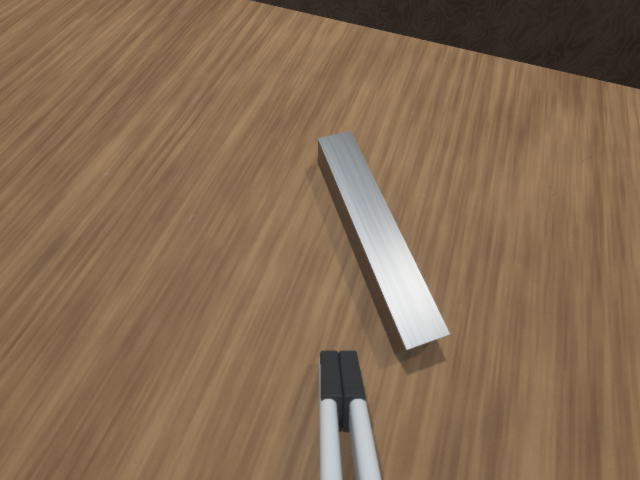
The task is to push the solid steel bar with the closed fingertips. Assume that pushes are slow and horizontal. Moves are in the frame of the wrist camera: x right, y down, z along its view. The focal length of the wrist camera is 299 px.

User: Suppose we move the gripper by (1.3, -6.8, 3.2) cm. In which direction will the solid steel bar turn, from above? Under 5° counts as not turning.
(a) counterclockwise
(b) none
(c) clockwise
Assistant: b
